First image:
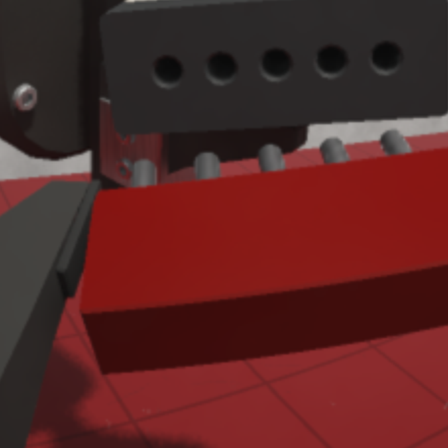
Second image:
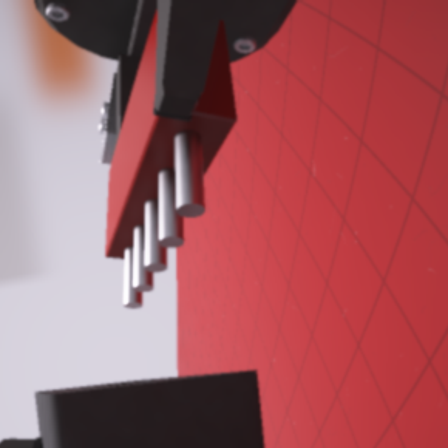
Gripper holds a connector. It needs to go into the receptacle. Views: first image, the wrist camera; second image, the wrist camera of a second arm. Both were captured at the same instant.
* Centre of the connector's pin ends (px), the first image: [269, 155]
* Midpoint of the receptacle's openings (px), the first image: [276, 64]
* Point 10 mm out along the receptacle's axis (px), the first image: [273, 83]
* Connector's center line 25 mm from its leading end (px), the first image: [304, 288]
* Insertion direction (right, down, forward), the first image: [0.03, -0.29, 0.96]
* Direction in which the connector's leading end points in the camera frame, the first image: [-0.14, -0.44, 0.89]
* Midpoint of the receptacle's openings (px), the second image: [109, 384]
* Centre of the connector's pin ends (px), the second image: [156, 267]
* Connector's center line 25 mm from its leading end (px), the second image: [156, 125]
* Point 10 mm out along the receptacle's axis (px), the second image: [101, 309]
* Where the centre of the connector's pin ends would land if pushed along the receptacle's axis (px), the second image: [169, 377]
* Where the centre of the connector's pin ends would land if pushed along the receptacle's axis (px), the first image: [274, 117]
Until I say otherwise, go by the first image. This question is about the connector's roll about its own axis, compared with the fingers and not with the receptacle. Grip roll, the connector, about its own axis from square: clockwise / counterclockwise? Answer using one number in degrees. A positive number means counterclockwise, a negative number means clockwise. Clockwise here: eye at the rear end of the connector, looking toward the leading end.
3
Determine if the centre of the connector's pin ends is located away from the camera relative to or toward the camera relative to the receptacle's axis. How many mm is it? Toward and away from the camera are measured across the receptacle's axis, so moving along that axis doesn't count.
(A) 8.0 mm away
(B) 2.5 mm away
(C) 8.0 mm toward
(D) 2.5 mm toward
A
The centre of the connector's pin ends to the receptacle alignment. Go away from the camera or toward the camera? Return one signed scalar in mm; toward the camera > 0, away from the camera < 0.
8.0
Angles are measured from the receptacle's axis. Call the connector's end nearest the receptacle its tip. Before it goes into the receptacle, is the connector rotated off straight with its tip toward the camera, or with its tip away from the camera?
It's rotated with its tip toward the camera.
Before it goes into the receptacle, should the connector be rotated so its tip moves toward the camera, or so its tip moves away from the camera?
It should be rotated so its tip moves away from the camera.
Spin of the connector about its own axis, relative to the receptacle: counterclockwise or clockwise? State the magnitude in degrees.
0°
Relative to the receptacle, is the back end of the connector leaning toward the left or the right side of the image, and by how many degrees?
Toward the right side, 11 degrees
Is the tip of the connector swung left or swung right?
It's swung left.
